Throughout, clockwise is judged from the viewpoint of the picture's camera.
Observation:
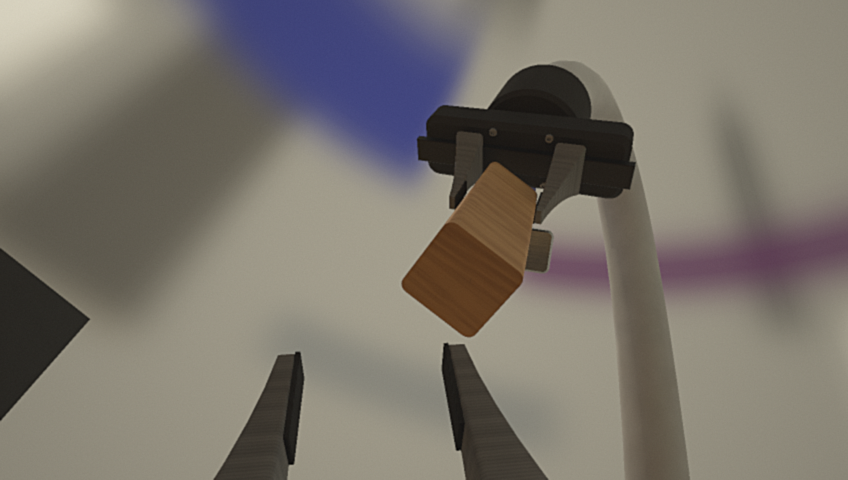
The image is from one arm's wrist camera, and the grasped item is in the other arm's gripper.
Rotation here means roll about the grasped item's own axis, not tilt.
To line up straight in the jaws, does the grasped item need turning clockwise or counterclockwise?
counterclockwise
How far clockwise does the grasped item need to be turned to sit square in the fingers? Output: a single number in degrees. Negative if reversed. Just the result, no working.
-31
